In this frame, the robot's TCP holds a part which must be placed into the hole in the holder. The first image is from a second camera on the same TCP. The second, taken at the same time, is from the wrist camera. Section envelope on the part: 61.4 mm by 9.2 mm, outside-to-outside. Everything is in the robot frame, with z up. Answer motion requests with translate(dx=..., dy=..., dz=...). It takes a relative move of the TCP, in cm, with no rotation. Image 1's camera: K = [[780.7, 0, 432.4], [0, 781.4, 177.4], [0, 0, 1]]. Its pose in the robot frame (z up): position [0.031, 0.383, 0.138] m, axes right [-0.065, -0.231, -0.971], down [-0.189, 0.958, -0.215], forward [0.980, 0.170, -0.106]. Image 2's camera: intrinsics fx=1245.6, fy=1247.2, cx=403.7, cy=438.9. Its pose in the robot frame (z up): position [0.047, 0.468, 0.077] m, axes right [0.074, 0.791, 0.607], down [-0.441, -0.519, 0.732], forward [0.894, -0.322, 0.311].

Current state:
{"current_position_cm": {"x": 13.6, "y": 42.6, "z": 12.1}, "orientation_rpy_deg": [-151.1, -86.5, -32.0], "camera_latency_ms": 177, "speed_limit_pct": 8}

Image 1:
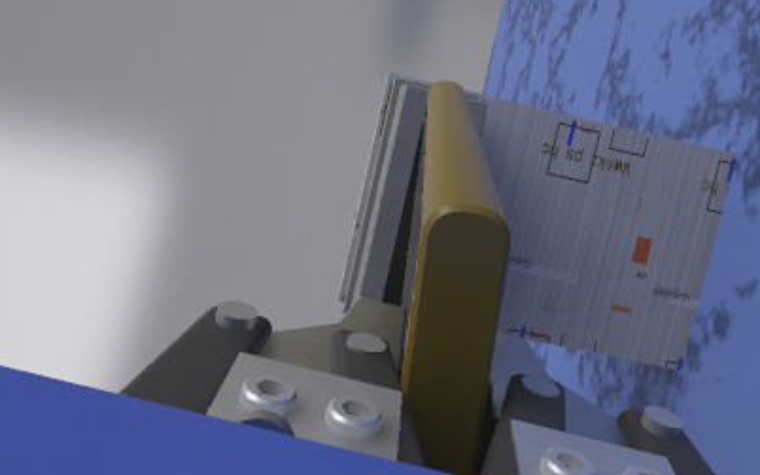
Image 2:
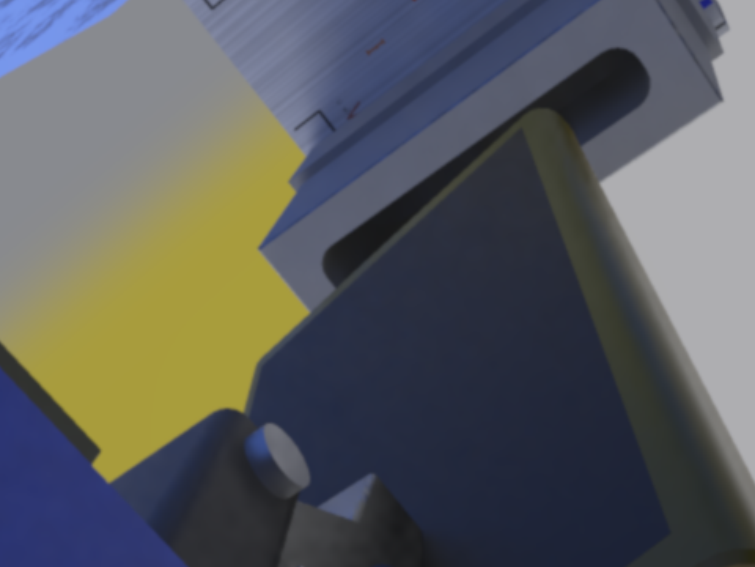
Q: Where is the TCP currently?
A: {"x": 13.6, "y": 42.6, "z": 12.1}
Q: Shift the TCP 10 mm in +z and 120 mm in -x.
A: translate(dx=-12.0, dy=0.0, dz=1.0)
